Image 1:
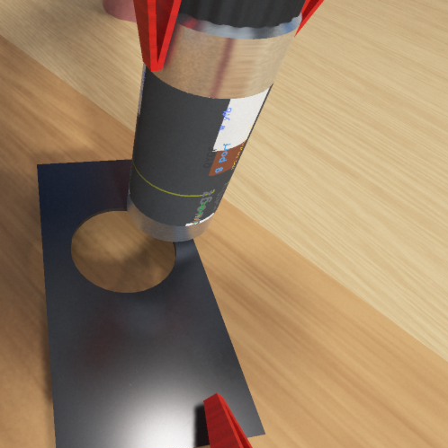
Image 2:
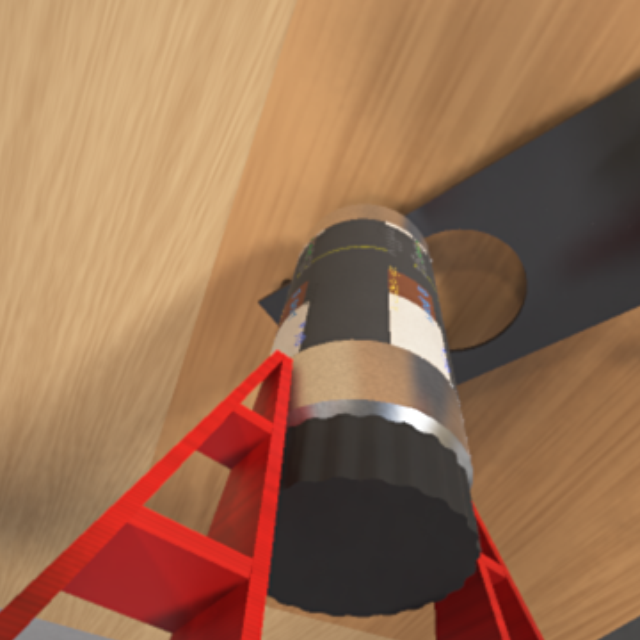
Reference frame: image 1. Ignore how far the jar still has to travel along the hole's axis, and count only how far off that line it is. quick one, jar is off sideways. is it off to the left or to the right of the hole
to the right

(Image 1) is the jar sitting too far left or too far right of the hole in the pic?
too far right

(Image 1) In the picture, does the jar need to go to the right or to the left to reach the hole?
It needs to go to the left.

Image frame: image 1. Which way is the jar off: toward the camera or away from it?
Away from the camera, 28.0 mm.
